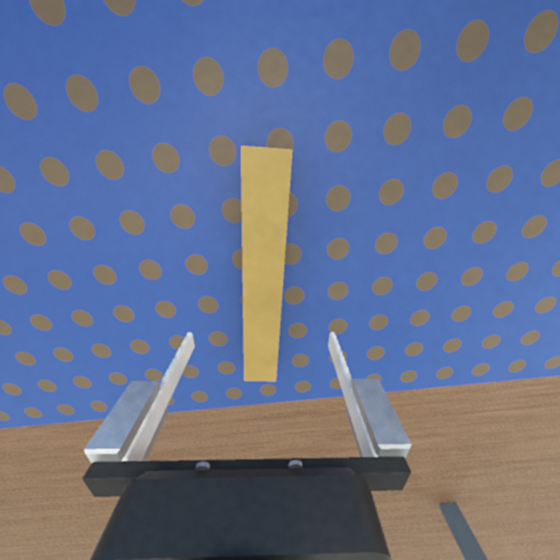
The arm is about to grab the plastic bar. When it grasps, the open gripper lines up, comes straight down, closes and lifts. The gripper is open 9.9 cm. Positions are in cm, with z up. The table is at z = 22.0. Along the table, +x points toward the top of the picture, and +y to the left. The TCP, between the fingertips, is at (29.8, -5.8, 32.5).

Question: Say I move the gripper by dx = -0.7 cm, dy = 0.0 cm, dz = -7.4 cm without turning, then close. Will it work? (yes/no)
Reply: no
